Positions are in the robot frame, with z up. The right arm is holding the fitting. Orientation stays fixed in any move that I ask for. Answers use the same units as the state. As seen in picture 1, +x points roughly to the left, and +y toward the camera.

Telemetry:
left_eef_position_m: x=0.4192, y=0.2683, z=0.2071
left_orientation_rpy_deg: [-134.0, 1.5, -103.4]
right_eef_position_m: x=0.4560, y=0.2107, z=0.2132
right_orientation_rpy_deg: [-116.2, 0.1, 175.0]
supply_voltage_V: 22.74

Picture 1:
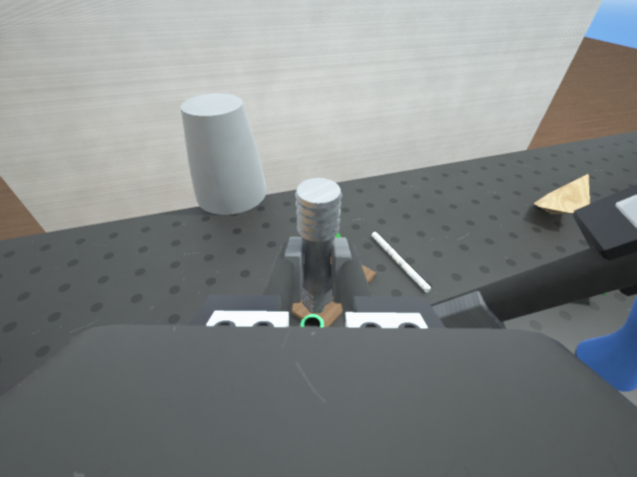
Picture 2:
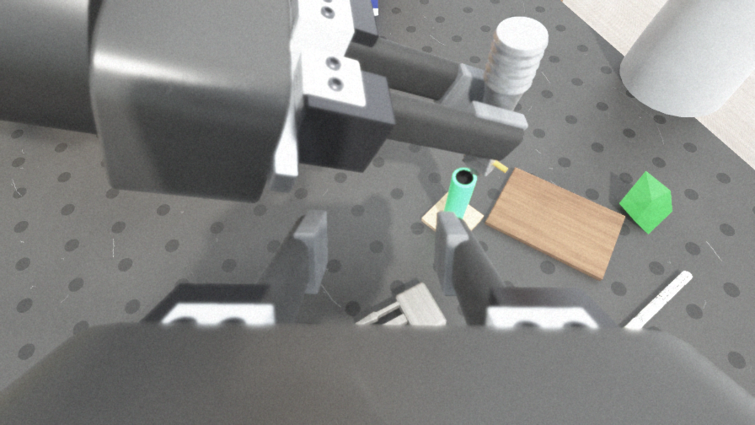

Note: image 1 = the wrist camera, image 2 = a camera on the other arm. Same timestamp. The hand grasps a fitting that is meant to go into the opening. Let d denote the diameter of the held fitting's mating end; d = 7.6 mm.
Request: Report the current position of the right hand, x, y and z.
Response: x=0.4560, y=0.2107, z=0.2132
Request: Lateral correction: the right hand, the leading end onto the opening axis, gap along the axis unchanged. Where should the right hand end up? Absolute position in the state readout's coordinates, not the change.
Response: x=0.4588, y=0.2144, z=0.2132
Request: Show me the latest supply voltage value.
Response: 22.74 V
